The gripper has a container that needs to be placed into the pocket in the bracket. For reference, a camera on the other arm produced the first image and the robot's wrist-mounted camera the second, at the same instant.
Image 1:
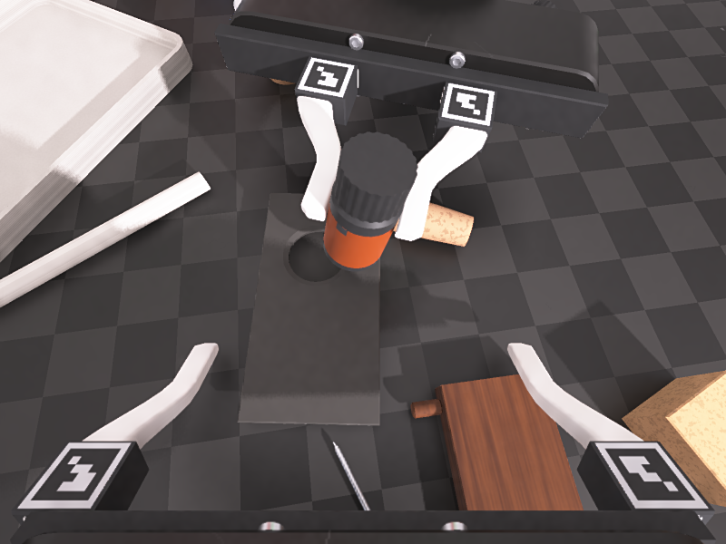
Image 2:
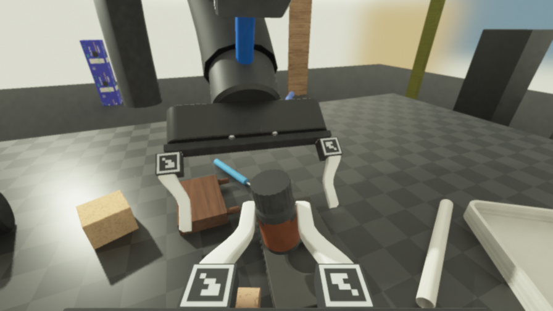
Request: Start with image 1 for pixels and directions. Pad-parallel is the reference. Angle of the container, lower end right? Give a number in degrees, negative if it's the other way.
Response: -9

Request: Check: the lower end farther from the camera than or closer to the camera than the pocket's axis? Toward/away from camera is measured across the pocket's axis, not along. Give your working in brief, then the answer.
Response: Image 1: lower end at [352, 247], pocket at [316, 254]
Image 2: lower end at [282, 241], pocket at [306, 255]
Let g be the gap along the axis, d the offset away from image 1's camera, and s the offset to the right in image 1
s ≈ 13.2 mm
In image 1 it looks -0.2 mm out along the axis: 0.45 g + 0.89 d - 0.09 s = -0.2
In image 2 it looks 5.7 mm out along the axis: 0.62 g - 0.66 d - 0.43 s = 5.7
Solving: g = 12.7 mm, d = -5.3 mm
=> Closer

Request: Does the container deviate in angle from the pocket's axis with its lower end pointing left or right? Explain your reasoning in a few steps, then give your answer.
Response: Lower end at [352, 247]
30 mm back along its center line: [368, 196]
If it were straight, that would be at [350, 197]
The difference has a component of 17.6 px right
At about 3.58 px/mm, that's 17.6 / 3.58 = 4.9 mm
Its tail end leans asin(4.9 / 30) = 9° that way, so its lower end points left
=> Left
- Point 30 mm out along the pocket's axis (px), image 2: [309, 218]
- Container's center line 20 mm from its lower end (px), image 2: [277, 216]
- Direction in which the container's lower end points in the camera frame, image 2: [0.15, 0.84, 0.52]
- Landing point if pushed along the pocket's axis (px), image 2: [282, 255]
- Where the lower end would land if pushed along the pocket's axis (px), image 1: [352, 262]
